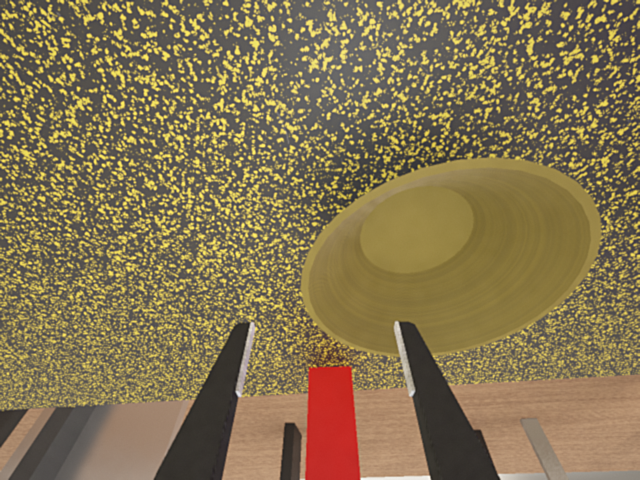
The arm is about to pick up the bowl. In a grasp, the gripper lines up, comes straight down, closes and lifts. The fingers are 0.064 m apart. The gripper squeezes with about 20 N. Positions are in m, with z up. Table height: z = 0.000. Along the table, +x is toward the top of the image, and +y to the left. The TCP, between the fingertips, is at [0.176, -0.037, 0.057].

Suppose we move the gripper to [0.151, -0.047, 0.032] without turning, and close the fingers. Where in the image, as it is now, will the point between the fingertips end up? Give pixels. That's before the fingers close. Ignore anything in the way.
[340, 312]

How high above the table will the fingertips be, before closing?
0.032 m

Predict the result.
It swings in the fingers, since they grip too far from its center of mass.
